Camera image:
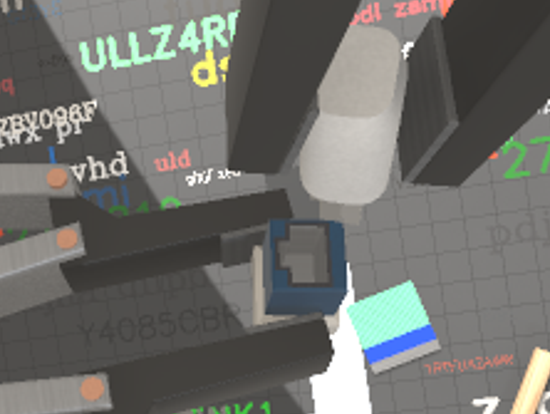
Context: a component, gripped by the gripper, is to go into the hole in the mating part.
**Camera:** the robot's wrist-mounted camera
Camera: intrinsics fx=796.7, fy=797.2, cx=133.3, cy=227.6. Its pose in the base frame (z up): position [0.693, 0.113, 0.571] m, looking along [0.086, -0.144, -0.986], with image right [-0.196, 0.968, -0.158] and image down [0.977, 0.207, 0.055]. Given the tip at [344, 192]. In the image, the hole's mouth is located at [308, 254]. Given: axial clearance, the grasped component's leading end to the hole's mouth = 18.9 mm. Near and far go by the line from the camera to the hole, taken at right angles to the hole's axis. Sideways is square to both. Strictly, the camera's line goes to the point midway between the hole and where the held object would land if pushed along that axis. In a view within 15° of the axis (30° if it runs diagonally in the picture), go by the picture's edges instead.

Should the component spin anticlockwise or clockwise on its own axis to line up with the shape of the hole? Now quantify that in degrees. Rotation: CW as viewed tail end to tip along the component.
Anticlockwise, 13°
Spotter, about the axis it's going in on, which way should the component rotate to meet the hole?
Counterclockwise
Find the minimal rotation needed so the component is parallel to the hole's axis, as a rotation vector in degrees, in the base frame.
[-7, -4, -4]
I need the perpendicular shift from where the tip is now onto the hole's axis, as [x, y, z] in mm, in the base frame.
[4.3, -2.7, 2.2]
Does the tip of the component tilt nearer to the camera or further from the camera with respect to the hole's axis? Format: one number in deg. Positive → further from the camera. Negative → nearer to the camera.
+6
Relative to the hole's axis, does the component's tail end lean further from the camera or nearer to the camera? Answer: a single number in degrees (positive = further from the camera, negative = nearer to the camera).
-6
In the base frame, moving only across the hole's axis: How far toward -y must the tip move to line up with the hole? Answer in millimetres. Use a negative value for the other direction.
+2.7
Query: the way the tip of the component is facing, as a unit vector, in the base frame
[0.39, 0.14, -0.91]
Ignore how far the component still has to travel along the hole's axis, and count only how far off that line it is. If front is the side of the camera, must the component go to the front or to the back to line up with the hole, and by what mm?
To the front, 5.3 mm.
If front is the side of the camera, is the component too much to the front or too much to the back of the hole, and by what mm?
Too much to the back, 5.3 mm.
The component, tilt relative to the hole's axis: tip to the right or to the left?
Right
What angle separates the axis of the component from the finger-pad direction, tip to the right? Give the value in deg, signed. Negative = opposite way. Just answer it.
+16
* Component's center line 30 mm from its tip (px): [351, 106]
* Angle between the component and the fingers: 17°
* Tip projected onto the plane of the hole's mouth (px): [326, 234]
